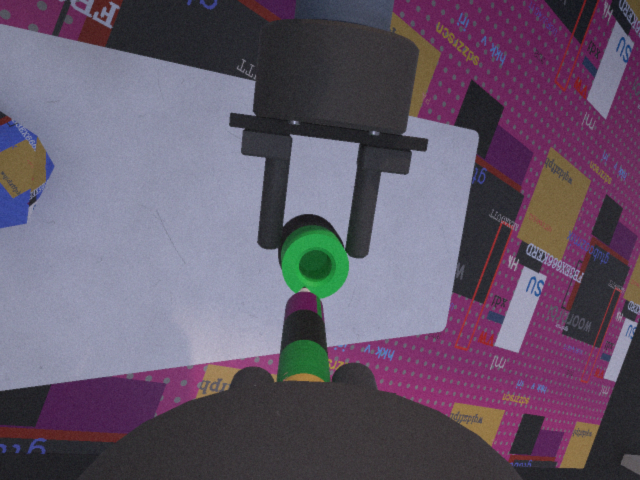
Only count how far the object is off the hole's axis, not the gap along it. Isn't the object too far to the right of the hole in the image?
No

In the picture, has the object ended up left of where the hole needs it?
Yes

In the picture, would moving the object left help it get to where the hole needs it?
No

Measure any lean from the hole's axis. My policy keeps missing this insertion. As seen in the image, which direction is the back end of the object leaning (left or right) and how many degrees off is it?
Left, 4 degrees

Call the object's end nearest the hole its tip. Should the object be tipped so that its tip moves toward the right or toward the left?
Its tip should move toward the left.

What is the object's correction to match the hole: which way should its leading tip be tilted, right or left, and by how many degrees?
Left, 4 degrees

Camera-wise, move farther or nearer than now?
Nearer

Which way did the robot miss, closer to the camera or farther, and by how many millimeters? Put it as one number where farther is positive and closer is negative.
+6 mm
